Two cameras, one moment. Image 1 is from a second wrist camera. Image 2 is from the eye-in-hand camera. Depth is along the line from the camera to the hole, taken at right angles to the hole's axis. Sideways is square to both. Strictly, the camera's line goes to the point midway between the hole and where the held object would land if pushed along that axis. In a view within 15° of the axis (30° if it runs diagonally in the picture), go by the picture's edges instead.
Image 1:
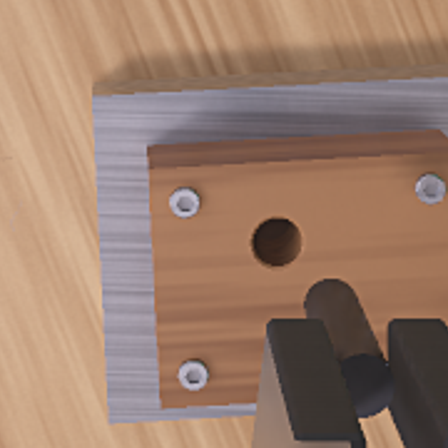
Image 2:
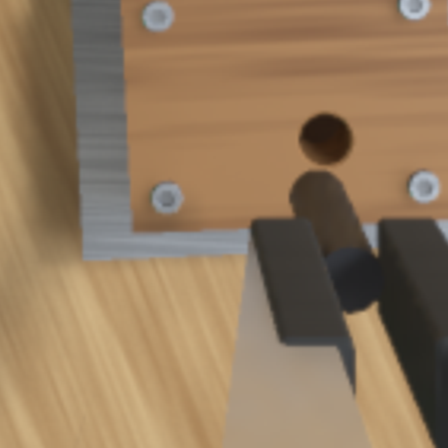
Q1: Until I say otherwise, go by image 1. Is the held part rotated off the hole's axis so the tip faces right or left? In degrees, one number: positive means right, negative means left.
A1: 1
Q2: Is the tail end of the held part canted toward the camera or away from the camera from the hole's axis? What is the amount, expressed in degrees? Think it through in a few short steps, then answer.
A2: Tip at (331, 305)
30 mm back along its center line: (361, 381)
If it were straight, that would be at (366, 389)
The difference has a component of 8.7 px toward the camera
At about 8.33 px/mm, that's 8.7 / 8.33 = 1.0 mm
Its tail end leans asin(1.0 / 30) = 2° that way, so its tip points away from the camera
Answer: toward, 2°
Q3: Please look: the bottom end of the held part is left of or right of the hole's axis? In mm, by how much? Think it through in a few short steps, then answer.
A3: Tip at (331, 305), hole at (277, 242)
Gap along the axis ≈ 31.4 mm
Pushed straight in, it lands at (303, 240)
Its miss has a component of 24.5 px right
Scale that way ≈ 6.29 px/mm
Offset = 24.5 / 6.29 = 3.9 mm
Answer: right, 3.9 mm
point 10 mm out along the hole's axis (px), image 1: (284, 261)
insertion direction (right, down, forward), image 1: [-0.02, -0.03, 1.00]
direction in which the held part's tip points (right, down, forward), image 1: [0.00, 0.00, 1.00]
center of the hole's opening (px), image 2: (325, 140)
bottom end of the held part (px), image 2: (317, 197)
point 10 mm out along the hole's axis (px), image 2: (331, 156)
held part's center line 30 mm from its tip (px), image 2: (348, 276)
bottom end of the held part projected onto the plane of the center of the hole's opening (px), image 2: (298, 142)
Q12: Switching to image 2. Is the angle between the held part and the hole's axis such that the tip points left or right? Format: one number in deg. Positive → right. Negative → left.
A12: -1
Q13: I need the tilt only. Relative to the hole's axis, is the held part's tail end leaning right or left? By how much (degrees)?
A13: right, 1°
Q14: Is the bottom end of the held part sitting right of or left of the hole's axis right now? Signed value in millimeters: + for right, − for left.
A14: -4.1
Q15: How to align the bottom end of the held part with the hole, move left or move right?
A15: right
